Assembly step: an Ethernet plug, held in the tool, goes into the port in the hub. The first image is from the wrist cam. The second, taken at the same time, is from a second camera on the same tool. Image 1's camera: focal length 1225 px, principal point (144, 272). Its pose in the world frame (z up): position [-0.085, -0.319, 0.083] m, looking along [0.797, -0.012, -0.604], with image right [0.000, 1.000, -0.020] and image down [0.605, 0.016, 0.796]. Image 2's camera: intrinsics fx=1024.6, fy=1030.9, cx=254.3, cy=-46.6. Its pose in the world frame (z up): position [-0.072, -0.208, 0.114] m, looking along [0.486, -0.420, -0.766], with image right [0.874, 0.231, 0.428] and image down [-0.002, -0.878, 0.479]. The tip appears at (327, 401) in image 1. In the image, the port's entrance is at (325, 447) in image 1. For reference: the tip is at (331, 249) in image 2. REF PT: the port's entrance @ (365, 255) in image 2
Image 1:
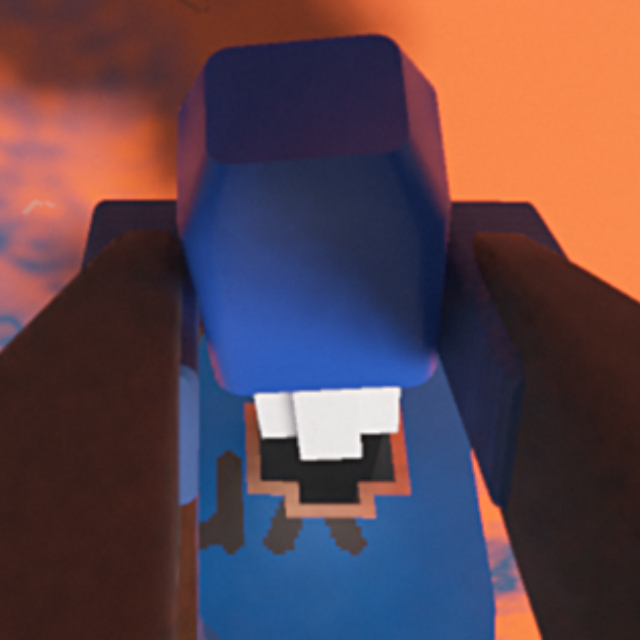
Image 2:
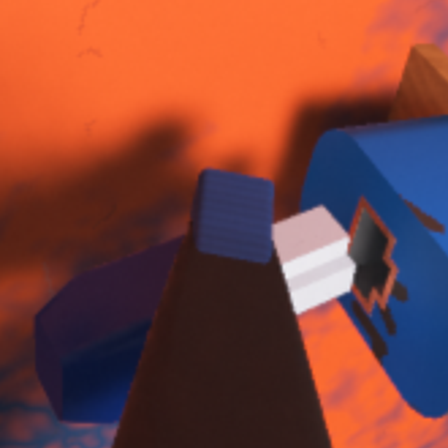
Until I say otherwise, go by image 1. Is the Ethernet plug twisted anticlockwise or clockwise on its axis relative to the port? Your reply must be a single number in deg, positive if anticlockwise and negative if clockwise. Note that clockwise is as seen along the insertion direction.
-1
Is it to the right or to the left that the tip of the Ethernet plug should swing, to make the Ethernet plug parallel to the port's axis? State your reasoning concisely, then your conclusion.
Tip at (327, 401)
30 mm back along its center line: (313, 216)
If it were straight, that would be at (367, 175)
The difference has a component of 45.4 px to the left
At about 14.72 px/mm, that's 45.4 / 14.72 = 3.1 mm
Its back end leans asin(3.1 / 30) = 6° that way, so its tip points to the right
Answer: Left
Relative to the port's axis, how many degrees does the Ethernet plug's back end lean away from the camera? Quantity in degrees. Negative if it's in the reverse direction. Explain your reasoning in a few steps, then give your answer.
If it were straight, the Ethernet plug would be seen about 32° from end-on
It's seen about 25° from end-on
Its back end leans 32 - 25 = 7° nearer to the camera, so its tip points further from the camera
Answer: -7
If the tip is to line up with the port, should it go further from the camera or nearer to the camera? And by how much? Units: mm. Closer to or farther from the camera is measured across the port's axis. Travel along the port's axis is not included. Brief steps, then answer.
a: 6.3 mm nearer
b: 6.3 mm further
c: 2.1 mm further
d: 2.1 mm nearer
Image 1: tip at (327, 401), port at (325, 447)
Image 2: tip at (331, 249), port at (365, 255)
Let g be the gap along the axis, d the offset away from image 1's camera, and s the offset to the right in image 1
s ≈ -0.5 mm
In image 1 it looks 4.1 mm out along the axis: 0.5 g + 0.87 d = 4.1
In image 2 it looks 4.6 mm out along the axis: 0.84 g + 0.25 d - 0.47 s = 4.6
Solving: g = 4.6 mm, d = 2.1 mm
Answer: d
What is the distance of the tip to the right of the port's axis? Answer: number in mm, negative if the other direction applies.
-0.5
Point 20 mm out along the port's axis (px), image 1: (348, 321)
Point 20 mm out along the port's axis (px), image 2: (242, 279)
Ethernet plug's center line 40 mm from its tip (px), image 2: (70, 359)
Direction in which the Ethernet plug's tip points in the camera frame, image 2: [0.85, -0.19, 0.50]
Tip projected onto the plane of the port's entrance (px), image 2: (357, 244)
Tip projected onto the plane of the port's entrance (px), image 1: (323, 427)
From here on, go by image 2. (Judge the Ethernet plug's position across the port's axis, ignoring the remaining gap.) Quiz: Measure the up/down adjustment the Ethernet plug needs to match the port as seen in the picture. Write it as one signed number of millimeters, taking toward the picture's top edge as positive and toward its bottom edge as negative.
-1.6 mm
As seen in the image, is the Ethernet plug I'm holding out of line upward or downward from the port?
upward
